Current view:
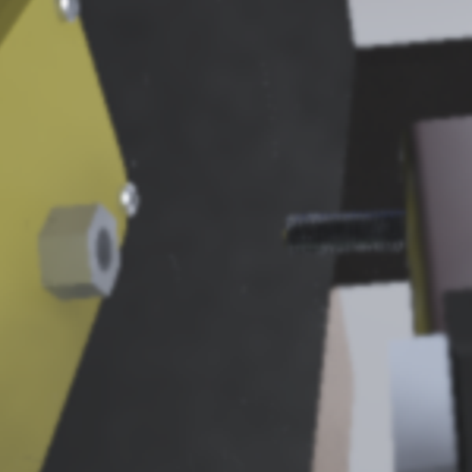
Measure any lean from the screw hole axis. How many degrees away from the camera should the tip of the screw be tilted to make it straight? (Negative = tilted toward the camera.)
-9°
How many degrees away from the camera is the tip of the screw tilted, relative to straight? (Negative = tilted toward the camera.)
9°
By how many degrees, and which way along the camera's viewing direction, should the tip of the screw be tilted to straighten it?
9° toward the camera
